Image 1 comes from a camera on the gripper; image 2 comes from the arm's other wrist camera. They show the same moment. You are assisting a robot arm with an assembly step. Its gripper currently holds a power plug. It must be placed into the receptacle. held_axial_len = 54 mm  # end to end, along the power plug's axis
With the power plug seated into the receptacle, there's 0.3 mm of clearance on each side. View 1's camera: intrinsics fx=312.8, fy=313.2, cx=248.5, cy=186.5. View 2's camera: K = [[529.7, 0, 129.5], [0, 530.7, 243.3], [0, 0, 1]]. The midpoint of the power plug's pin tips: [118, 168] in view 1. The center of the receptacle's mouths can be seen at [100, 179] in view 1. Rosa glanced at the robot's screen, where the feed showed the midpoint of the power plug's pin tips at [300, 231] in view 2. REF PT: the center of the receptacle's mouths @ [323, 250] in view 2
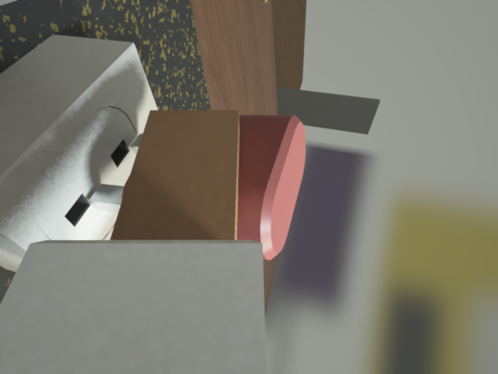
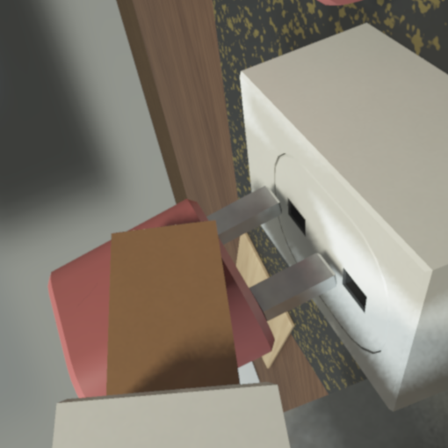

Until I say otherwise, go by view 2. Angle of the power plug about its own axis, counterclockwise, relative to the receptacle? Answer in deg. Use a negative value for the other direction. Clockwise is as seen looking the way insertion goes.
-1
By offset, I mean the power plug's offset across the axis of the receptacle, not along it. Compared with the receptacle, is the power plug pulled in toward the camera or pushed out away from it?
Pushed out
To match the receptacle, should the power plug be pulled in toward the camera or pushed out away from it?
Pulled in
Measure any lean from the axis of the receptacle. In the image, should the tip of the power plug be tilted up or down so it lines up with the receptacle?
down
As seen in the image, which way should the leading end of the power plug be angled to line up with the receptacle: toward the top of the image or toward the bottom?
bottom
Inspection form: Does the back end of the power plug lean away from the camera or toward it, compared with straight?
The back end leans 8° away from the camera.
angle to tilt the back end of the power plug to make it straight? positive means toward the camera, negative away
+8°
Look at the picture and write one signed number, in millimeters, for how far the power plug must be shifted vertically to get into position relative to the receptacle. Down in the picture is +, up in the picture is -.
+5.4 mm
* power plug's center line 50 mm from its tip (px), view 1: [276, 181]
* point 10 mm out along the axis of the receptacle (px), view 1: [130, 186]
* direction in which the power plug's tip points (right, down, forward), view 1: [-0.93, -0.09, 0.35]
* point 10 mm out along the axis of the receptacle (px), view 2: [277, 268]
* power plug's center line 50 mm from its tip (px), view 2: [91, 339]
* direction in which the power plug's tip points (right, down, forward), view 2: [0.88, -0.47, -0.10]
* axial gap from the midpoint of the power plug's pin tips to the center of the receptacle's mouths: 1.9 mm
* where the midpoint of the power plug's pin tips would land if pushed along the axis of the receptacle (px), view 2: [308, 228]
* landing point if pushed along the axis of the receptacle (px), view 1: [113, 167]
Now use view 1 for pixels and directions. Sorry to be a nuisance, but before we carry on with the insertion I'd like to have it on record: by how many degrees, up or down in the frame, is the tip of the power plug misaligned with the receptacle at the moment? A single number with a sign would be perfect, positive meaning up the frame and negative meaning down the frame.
-5°
